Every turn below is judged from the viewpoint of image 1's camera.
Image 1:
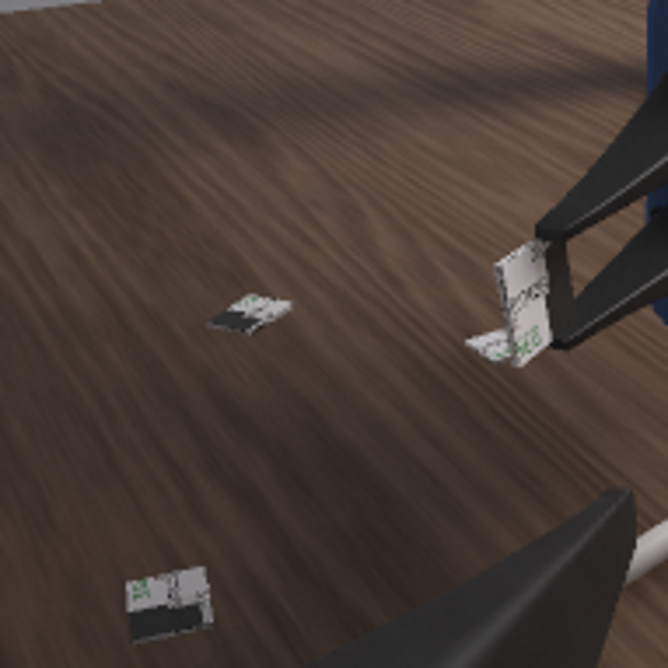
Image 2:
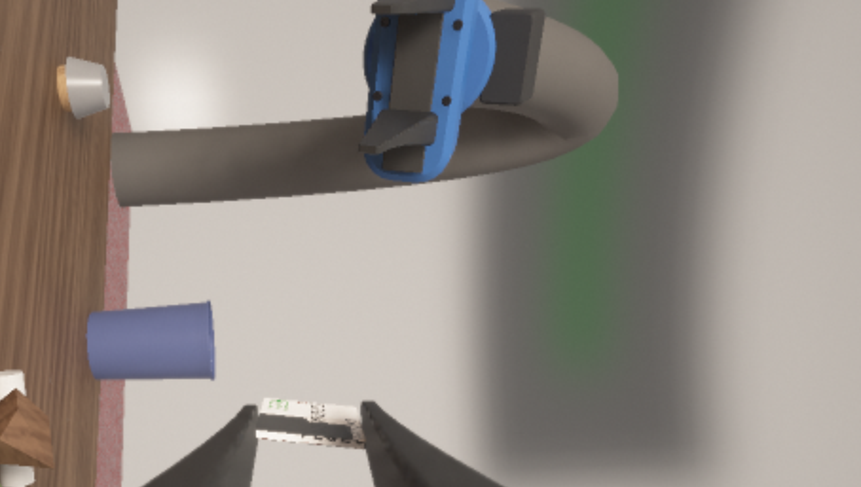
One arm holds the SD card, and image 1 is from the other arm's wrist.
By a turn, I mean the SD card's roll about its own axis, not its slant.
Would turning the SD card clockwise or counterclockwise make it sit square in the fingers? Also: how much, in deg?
Clockwise, 8 deg
